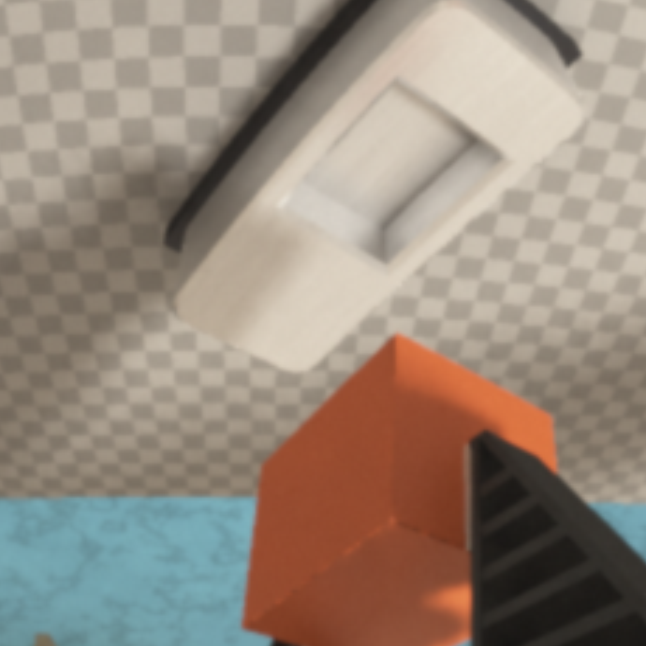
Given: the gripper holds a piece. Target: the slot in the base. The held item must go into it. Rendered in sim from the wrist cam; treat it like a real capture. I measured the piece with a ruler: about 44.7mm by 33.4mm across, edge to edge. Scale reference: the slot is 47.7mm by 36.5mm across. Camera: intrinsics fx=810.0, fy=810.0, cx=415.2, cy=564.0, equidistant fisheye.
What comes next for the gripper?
Swing the piece's rear end 5.5 degrees right, pivoting on its leading end. Turn it 4.4 degrees clockwise, as seen from its rear end. Move the piece 4 mm right and 5 mm farther from the camera. Then slide it straight in.
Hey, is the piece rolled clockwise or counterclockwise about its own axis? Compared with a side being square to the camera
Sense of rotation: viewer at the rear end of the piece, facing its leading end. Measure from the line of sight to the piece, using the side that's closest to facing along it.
Clockwise
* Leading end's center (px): (399, 439)
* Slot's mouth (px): (392, 183)
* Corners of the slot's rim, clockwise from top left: (398, 84), (504, 161), (387, 269), (282, 210)
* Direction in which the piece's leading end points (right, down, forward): [0.01, -0.88, 0.48]
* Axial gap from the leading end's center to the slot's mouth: 91 mm
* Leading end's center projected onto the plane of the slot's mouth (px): (373, 169)
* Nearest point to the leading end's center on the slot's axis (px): (424, 454)
